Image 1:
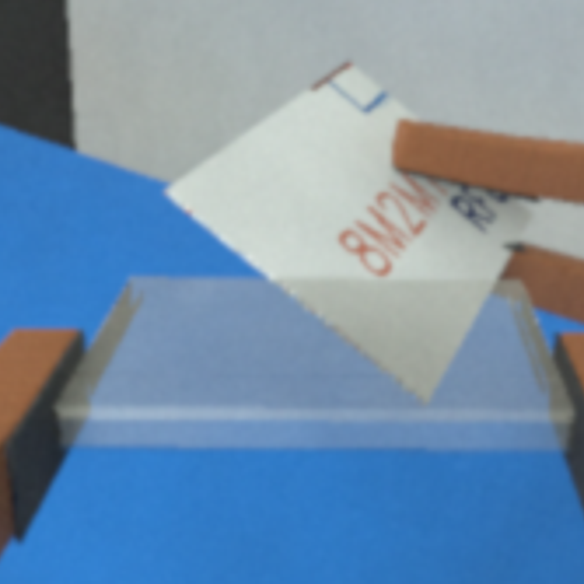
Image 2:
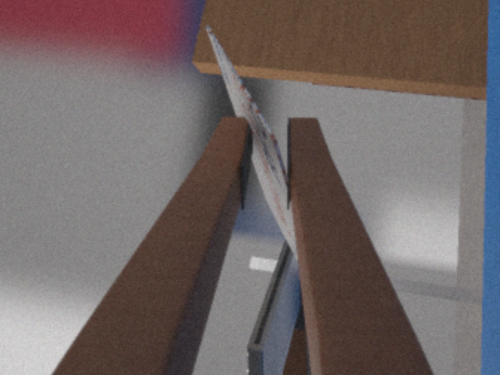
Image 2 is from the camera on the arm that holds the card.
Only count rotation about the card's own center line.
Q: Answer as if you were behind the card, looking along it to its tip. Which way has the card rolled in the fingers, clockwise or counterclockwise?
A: Counterclockwise
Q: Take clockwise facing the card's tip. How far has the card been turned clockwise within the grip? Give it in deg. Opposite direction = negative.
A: 24
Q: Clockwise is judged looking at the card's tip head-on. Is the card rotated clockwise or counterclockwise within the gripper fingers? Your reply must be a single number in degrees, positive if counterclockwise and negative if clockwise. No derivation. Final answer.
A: -24
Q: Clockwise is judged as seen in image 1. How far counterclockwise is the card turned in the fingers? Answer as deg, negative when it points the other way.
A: -24
